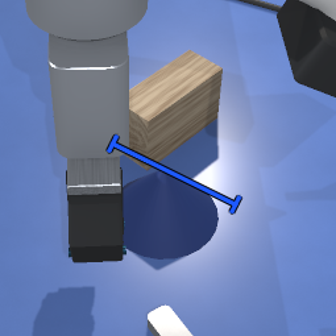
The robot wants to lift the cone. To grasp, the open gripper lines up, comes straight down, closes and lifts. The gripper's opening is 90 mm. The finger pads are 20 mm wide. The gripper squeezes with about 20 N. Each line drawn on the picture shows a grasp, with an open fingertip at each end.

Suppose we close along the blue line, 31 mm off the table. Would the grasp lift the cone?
No
